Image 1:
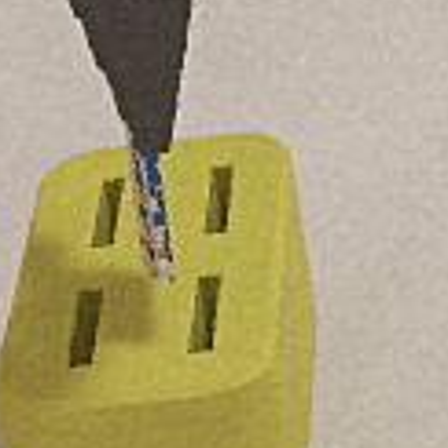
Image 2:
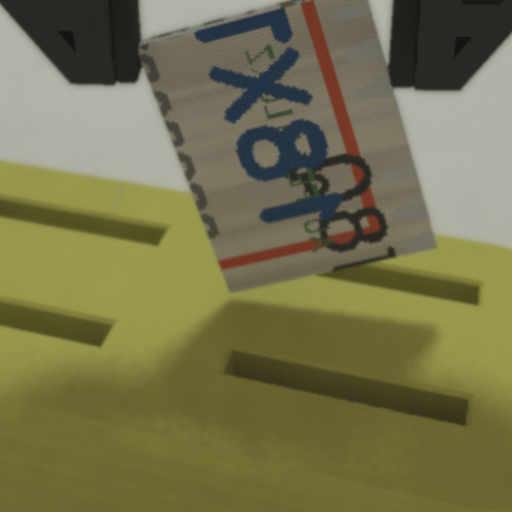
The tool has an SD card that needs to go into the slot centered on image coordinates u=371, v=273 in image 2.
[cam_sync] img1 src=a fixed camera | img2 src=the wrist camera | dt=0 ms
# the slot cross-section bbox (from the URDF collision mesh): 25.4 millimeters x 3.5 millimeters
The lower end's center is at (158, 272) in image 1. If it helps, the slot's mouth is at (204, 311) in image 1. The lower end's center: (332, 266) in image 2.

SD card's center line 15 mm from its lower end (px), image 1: (145, 171)
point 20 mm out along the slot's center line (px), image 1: (183, 187)
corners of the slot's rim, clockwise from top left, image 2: (273, 245), (480, 283), (478, 303), (265, 263)
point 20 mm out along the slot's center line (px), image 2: (381, 131)
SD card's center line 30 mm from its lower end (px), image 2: (253, 31)
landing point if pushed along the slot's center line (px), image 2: (330, 302)
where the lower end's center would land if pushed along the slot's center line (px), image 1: (164, 304)
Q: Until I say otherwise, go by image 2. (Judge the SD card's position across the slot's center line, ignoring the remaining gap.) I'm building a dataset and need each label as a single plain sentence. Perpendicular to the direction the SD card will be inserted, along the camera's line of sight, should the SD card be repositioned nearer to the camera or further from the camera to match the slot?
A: It should be repositioned further from the camera.
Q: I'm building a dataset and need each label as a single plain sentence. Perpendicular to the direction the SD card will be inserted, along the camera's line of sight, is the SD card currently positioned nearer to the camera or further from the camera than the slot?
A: It is positioned nearer to the camera.
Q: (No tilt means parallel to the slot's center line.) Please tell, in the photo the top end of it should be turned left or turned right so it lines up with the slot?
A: right
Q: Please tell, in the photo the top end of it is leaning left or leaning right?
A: left
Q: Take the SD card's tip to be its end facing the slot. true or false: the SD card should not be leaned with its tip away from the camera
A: false
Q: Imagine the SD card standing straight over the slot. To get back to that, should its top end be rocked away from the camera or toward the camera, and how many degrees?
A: Toward the camera, 2 degrees.
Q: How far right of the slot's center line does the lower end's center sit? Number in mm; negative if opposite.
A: -5
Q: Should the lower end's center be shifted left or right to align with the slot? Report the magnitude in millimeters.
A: right, 5 mm
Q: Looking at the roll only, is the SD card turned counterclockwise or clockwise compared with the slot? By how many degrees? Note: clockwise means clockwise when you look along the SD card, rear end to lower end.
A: counterclockwise, 13°
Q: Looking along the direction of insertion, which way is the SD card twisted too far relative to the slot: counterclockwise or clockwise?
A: counterclockwise
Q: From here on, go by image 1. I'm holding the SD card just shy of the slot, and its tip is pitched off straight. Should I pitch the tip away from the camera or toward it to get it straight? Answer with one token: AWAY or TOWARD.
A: AWAY
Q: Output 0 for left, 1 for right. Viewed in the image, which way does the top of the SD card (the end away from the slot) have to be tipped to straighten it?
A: 0
